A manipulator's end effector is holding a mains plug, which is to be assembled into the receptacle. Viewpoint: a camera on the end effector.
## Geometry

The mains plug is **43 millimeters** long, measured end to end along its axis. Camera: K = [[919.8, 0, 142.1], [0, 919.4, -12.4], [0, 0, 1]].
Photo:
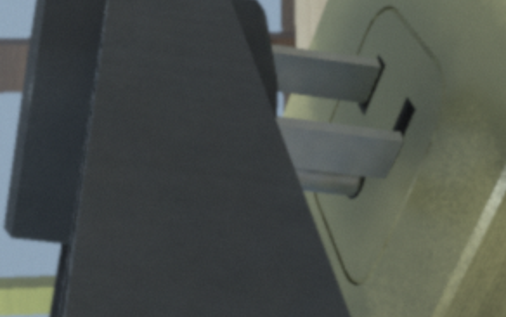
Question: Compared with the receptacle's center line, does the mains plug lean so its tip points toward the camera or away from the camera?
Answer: toward
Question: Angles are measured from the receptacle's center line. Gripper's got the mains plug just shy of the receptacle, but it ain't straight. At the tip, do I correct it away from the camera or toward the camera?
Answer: Away
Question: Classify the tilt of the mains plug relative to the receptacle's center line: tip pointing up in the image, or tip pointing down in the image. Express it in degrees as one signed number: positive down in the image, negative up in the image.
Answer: -6
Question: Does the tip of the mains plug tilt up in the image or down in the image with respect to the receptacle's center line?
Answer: up
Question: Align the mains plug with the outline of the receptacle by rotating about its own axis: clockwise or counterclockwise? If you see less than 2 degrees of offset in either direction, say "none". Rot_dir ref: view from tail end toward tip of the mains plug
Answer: counterclockwise
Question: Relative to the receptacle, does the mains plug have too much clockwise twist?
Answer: Yes.
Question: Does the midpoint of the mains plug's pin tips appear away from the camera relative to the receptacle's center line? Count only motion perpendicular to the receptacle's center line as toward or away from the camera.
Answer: no
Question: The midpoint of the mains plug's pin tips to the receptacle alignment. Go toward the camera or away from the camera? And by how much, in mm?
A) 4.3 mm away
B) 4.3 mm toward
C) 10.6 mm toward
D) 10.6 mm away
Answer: D
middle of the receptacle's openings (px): (370, 138)
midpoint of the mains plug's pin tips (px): (370, 146)
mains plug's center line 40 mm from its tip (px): (50, 105)
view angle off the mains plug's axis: 69 degrees
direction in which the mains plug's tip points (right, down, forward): [0.98, 0.14, 0.10]
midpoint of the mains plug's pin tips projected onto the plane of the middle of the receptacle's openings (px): (403, 154)
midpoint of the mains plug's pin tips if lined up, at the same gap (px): (340, 131)
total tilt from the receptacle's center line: 7 degrees
